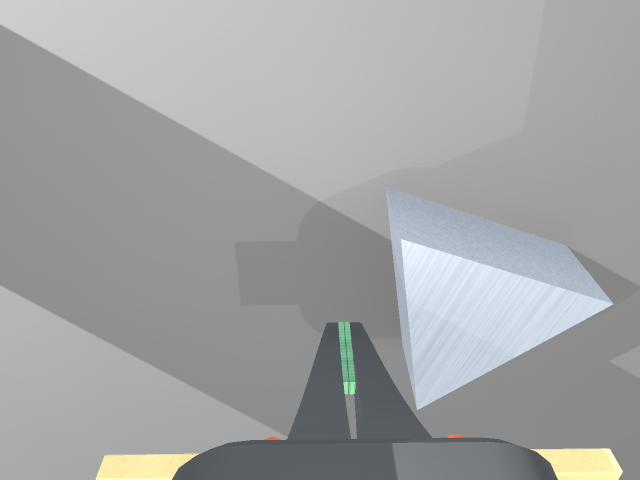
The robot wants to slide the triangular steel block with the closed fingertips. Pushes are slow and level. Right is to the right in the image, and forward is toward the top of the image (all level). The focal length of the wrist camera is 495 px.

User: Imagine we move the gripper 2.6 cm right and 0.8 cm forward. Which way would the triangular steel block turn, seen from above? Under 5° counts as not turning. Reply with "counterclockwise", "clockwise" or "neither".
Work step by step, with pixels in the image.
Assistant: The push goes from (343, 326) to (431, 305).
In the image, it goes mostly right.
The center of mass is at (462, 292). Projected to the push's height, it's at (464, 297).
The push's line passes through the center of mass.
Pushing right, through the center of mass, slides it with almost no turn.
Answer: neither

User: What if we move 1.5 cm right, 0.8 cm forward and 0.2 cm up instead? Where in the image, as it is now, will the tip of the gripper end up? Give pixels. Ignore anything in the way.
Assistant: (397, 310)

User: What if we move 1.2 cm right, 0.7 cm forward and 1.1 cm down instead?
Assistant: (381, 284)
